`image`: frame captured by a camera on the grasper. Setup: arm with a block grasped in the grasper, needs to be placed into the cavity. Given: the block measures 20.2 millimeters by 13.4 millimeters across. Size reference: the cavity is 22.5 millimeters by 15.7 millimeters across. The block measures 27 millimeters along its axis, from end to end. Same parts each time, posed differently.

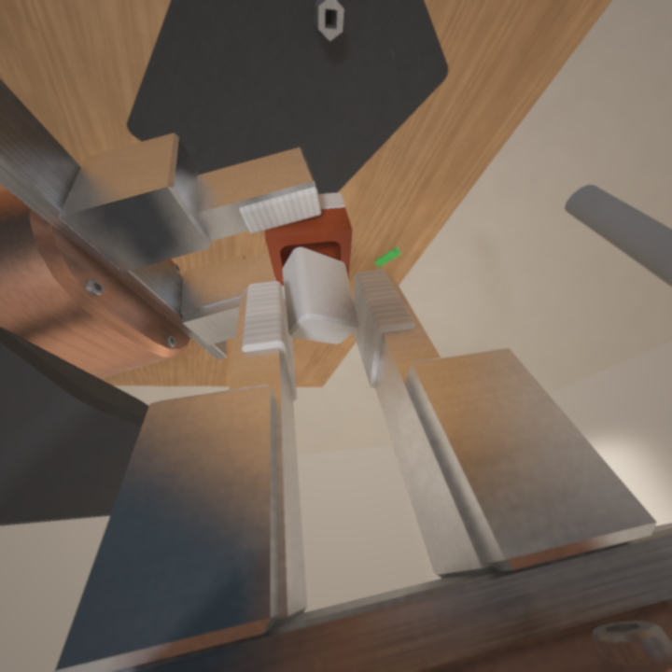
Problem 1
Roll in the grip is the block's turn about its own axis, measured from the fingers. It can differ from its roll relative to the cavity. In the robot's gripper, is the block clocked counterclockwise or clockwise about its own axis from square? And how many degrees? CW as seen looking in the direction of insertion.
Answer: 31° clockwise
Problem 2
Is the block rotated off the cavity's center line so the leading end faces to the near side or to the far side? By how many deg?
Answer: 4° to the near side
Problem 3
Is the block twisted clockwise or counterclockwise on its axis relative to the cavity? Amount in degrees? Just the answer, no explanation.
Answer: 31° clockwise
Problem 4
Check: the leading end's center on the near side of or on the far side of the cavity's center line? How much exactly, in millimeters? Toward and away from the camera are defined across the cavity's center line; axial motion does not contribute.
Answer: 3.1 mm to the near side
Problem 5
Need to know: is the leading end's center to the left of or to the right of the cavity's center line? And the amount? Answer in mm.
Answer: 0.5 mm right
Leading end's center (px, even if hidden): (314, 266)
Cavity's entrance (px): (311, 260)

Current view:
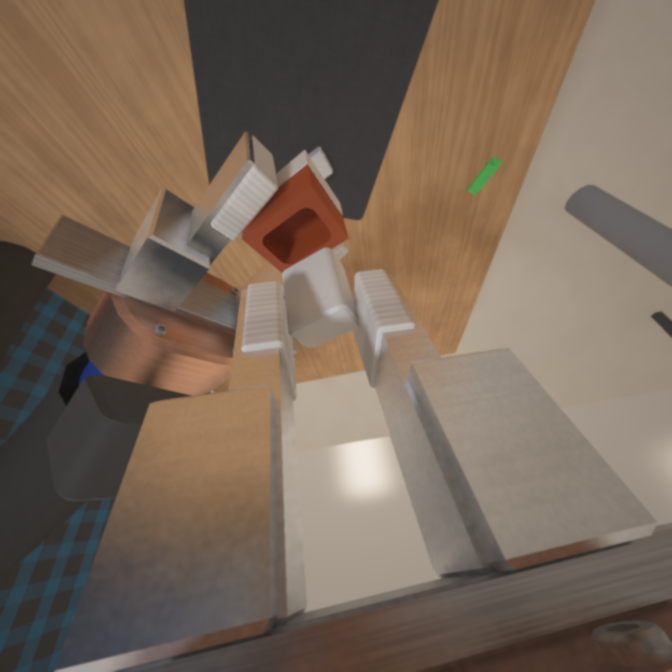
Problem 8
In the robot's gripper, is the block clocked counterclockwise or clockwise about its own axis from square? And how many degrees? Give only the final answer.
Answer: 28° counterclockwise
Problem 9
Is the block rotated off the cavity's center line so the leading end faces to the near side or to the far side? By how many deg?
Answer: 2° to the far side
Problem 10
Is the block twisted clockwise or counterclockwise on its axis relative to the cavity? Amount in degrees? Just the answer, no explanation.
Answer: 5° clockwise
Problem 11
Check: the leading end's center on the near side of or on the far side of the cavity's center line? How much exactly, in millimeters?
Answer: 6.7 mm to the far side
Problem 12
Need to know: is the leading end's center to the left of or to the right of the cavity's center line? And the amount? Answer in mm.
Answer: 4.4 mm right
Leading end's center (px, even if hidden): (313, 270)
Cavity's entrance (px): (297, 238)

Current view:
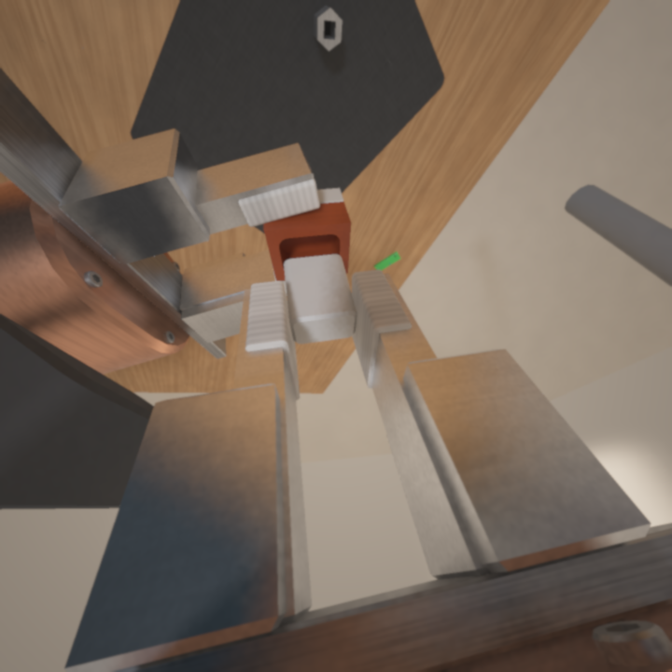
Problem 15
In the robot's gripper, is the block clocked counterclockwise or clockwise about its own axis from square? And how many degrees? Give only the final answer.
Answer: 0°
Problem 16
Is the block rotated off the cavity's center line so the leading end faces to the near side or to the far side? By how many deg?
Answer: 0°
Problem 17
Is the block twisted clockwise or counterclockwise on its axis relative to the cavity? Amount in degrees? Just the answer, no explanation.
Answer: 0°
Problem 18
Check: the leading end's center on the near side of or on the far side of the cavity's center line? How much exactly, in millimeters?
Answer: 0.0 mm
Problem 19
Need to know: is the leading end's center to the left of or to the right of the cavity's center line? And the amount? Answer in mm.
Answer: 0.0 mm
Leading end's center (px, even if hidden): (313, 269)
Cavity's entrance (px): (310, 254)

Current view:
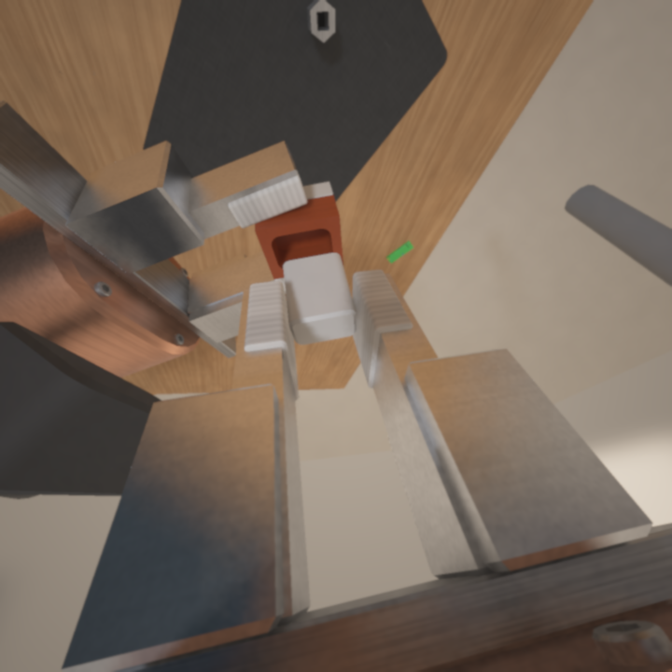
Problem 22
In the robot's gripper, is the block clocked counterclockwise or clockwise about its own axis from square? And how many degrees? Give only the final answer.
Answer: 5° counterclockwise
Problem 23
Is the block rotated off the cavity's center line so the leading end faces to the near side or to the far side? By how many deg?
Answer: 0°
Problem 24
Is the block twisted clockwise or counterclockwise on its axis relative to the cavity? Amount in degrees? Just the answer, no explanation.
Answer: 0°
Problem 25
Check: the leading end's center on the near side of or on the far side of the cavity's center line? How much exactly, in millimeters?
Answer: 0.1 mm to the near side
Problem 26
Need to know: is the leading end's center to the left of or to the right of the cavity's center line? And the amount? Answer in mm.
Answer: 2.4 mm right
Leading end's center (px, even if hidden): (313, 269)
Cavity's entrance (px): (303, 250)

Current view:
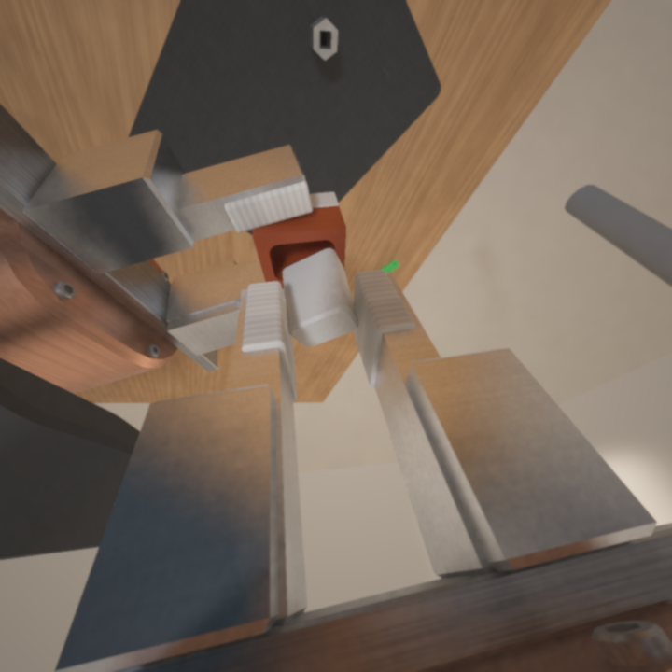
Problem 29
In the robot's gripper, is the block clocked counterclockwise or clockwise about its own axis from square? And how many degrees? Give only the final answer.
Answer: 23° counterclockwise
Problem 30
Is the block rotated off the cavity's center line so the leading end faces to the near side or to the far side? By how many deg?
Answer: 2° to the near side
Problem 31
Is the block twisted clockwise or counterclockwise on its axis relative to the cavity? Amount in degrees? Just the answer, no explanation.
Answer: 23° counterclockwise
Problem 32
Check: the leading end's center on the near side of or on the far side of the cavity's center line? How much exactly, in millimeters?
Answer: 3.0 mm to the far side
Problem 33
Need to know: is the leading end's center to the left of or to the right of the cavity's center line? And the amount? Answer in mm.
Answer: 2.9 mm right
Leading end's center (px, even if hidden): (313, 269)
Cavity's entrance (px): (303, 261)

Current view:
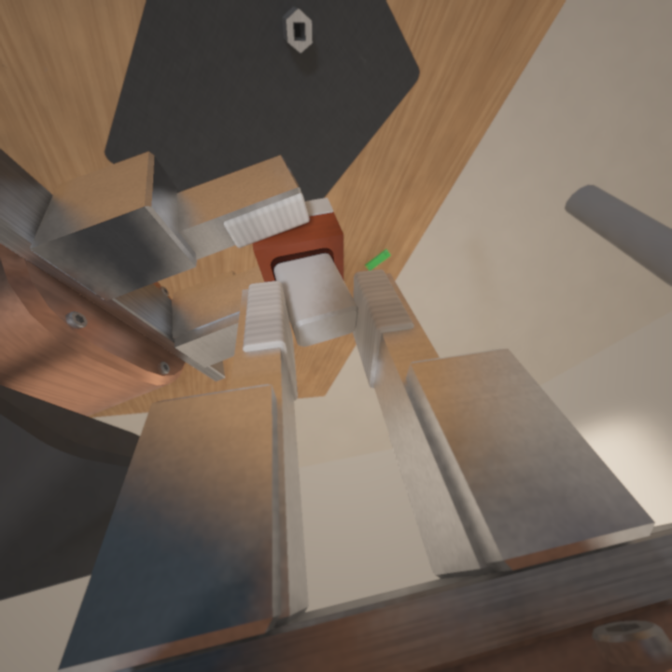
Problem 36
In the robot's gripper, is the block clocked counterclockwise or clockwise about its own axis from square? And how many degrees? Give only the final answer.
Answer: 0°
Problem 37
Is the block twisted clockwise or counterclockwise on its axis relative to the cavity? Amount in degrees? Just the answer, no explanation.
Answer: 2° clockwise
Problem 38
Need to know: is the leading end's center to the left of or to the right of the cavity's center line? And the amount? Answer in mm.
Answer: 0.4 mm left
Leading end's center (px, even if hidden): (303, 272)
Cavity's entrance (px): (304, 269)

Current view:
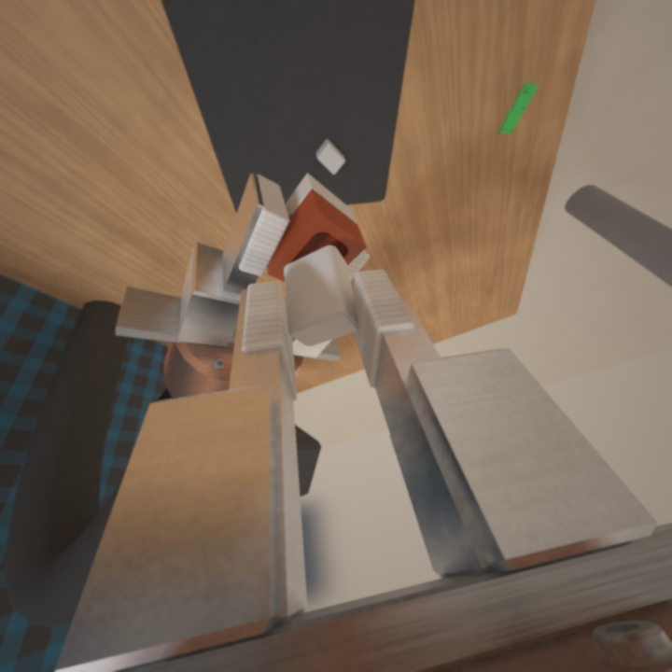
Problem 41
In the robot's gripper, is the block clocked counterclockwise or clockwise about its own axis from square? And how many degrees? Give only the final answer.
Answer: 27° counterclockwise
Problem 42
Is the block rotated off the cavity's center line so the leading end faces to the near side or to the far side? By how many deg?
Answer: 4° to the near side
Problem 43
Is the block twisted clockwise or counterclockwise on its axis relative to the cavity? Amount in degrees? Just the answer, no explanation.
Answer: 21° clockwise
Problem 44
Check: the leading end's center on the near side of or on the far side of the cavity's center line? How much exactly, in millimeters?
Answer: 1.7 mm to the near side
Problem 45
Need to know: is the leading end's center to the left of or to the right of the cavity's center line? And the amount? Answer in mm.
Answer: 0.8 mm left
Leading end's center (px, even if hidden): (315, 265)
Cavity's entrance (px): (316, 261)

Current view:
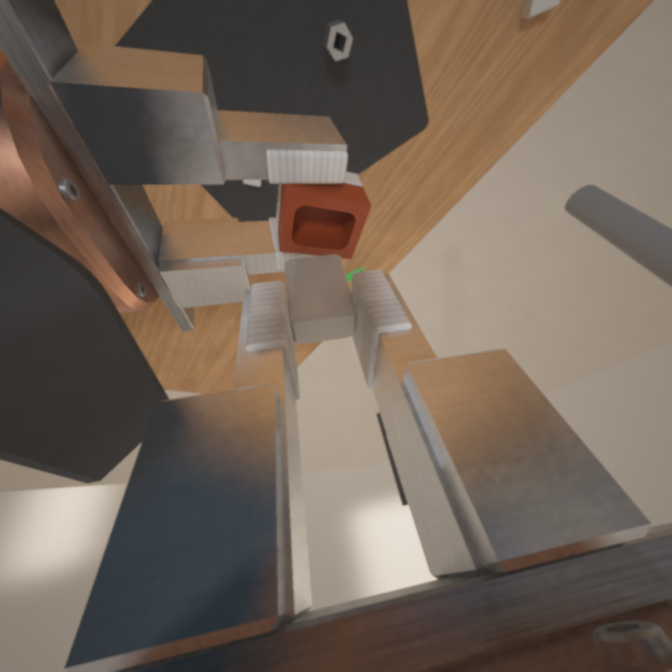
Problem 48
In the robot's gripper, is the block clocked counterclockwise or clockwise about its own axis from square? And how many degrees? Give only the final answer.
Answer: 0°
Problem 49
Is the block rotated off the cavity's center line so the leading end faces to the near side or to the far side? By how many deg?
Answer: 0°
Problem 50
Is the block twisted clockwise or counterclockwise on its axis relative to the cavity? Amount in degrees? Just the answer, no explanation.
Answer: 14° counterclockwise
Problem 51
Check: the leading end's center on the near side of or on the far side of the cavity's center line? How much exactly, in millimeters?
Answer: 6.1 mm to the far side
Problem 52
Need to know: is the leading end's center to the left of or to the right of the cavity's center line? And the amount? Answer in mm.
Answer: 6.7 mm left
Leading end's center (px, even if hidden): (313, 270)
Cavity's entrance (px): (323, 229)
